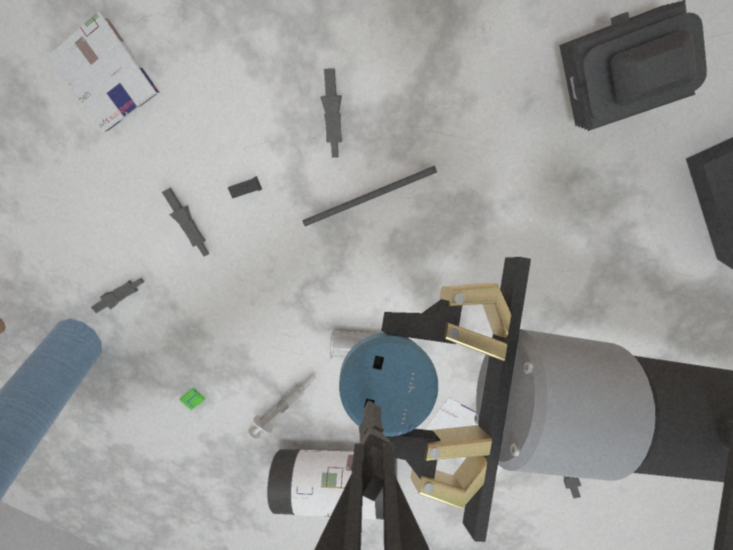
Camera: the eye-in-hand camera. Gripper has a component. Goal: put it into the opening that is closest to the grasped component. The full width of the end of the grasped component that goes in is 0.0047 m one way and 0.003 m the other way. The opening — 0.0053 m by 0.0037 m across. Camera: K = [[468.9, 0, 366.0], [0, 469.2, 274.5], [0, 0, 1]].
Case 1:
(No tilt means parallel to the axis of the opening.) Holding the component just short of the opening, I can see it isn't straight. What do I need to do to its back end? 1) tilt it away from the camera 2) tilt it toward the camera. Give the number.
2
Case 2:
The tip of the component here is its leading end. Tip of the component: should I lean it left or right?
Left.
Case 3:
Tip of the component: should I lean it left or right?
Left.
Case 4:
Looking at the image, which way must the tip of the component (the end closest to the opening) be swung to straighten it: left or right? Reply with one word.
left
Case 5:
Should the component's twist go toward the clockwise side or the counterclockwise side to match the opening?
counterclockwise
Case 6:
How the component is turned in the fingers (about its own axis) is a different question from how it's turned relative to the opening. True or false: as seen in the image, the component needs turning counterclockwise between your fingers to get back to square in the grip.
True
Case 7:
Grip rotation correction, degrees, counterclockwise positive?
+28°
